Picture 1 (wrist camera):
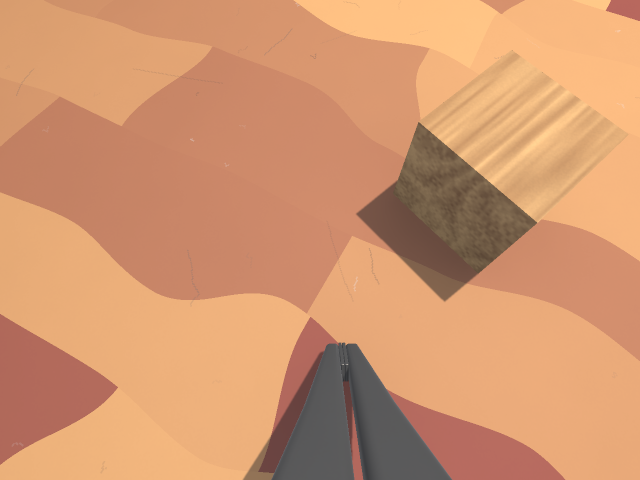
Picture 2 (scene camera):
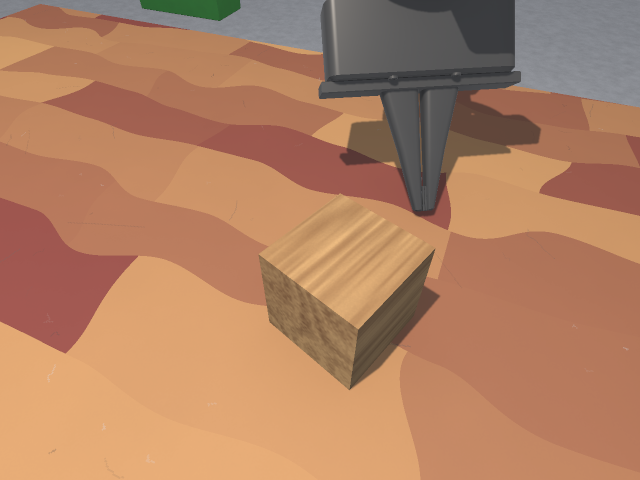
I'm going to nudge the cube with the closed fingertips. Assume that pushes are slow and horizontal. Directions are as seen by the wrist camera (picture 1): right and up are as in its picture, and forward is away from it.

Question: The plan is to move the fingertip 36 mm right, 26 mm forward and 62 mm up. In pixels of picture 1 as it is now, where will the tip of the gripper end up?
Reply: (424, 185)

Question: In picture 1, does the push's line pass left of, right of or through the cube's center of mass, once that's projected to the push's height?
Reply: Left of it

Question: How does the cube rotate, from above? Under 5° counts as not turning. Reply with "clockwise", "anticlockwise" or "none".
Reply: clockwise
